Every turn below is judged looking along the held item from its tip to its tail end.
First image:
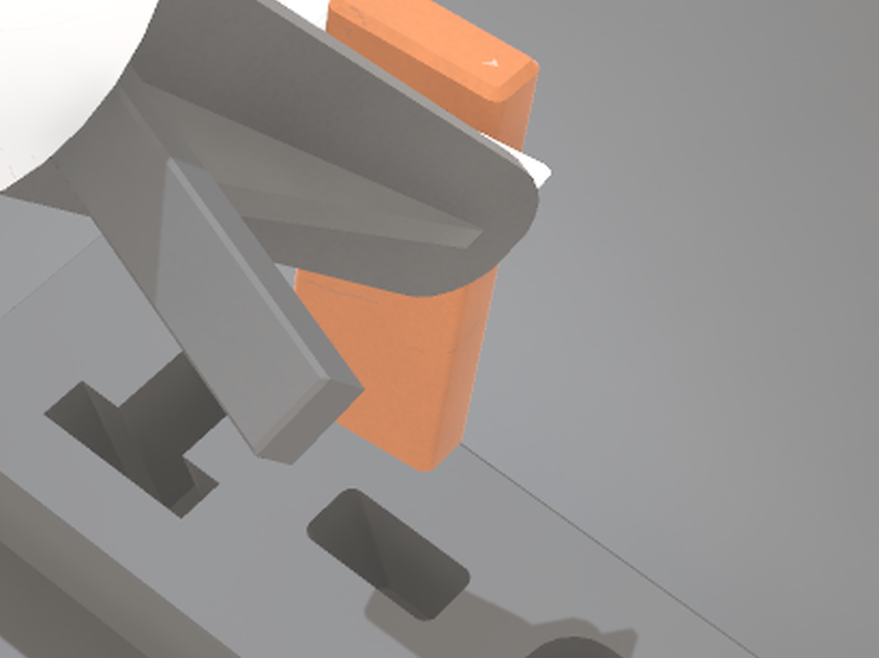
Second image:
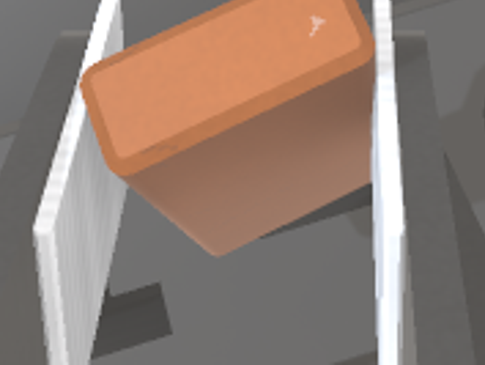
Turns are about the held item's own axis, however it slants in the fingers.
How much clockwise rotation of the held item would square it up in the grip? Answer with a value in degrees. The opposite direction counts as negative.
-25
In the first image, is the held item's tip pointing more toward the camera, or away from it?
Away
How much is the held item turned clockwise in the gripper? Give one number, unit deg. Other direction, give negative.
25
